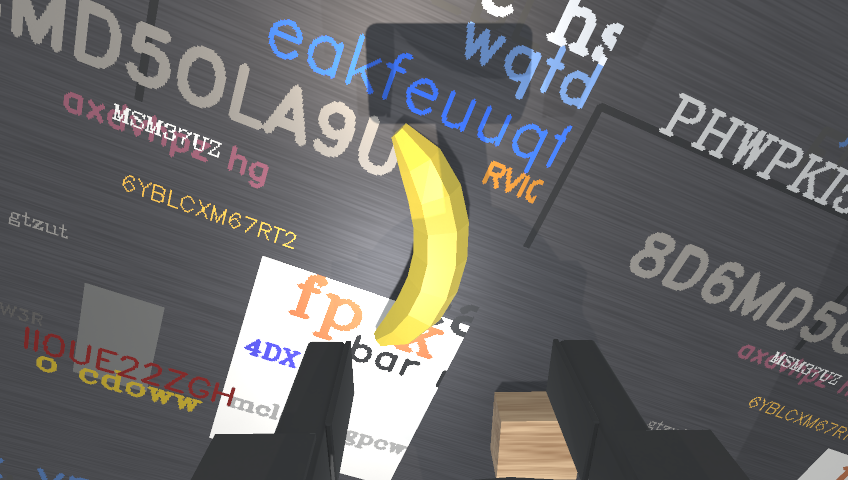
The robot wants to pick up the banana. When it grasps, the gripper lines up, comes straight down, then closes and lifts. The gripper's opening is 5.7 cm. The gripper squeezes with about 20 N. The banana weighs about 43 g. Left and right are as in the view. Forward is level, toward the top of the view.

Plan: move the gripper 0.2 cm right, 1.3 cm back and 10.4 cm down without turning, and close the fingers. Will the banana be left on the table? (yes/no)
no

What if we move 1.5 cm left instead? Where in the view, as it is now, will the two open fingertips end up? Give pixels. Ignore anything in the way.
(299, 367) and (496, 366)

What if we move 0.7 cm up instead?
(349, 383) and (556, 382)

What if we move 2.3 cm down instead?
(361, 322) and (530, 321)

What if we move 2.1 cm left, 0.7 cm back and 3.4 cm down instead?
(308, 324) and (465, 323)

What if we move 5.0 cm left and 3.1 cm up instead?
(110, 459) and (367, 457)

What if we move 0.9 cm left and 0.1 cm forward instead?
(322, 364) and (520, 362)

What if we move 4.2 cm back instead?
(360, 473) and (535, 471)

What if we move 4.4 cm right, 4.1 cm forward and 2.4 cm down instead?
(500, 203) and (685, 203)
